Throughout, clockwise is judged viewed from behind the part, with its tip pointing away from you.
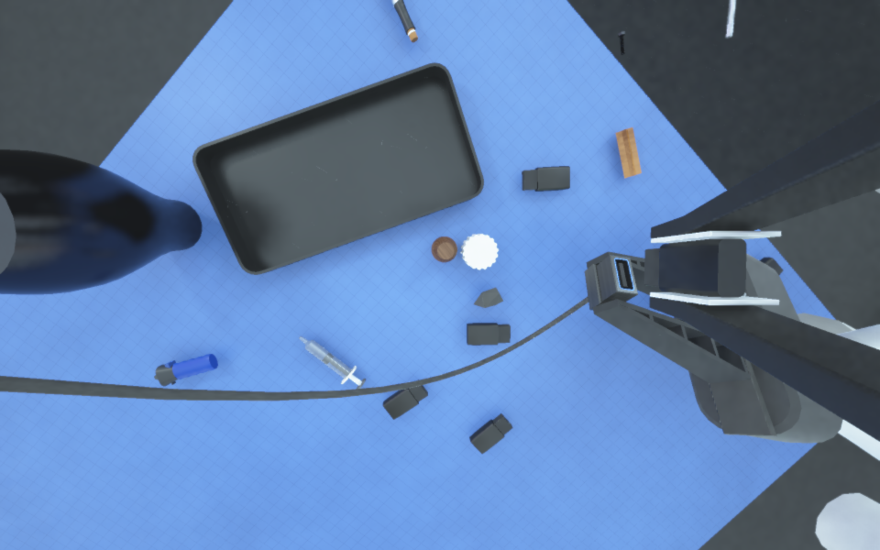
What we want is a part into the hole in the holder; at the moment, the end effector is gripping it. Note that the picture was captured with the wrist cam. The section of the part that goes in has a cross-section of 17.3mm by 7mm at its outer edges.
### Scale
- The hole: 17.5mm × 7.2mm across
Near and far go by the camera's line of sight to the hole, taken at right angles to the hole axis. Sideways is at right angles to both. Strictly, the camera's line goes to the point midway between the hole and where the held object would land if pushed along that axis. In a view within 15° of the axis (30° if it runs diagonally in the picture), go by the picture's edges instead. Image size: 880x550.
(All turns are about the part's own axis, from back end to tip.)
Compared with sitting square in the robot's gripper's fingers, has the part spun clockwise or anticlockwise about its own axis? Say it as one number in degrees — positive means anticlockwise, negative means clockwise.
0
